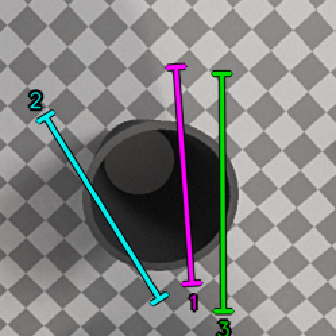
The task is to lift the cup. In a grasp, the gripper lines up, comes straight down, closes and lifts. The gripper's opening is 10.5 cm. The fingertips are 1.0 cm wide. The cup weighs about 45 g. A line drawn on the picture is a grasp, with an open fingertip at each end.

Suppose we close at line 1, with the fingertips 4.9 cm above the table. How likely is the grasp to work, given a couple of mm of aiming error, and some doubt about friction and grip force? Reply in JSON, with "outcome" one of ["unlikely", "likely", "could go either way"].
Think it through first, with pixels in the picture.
Open fingertips: (176, 67) and (191, 283)
Way in: clear.
The fingers overlap it by 2.8 cm from their tips.
Width at the pads: 6.0 cm
Once gripped, the pads press on it about 20° from head-on.
Weight: about 45 g
Center of mass: (147, 174), 1.6 cm horizontally from the middle of where it's gripped
The pads can hold that.
Answer: {"outcome": "likely"}
